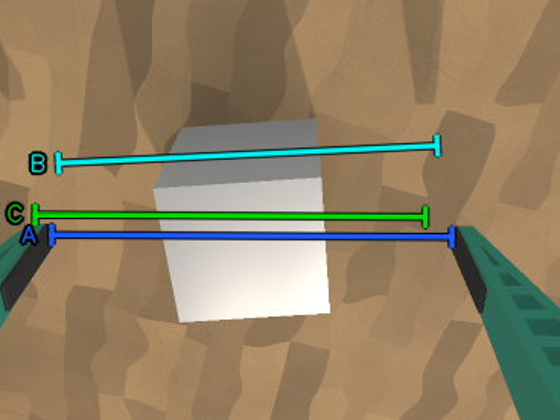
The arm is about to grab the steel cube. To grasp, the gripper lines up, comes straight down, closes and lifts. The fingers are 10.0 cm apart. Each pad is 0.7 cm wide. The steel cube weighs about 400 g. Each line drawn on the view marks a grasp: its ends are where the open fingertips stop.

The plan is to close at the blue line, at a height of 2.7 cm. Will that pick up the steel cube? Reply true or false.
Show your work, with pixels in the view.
Open fingertips: [51, 234] and [451, 237]
Way in: clear.
The fingers overlap it by 1.0 cm from their tips.
Width at the pads: 3.7 cm
Once gripped, the pads press on it about 5° from head-on.
Weight: about 400 g
Center of mass: [251, 215], 0.2 cm horizontally from the middle of where it's gripped
The pads can hold that.
Answer: true
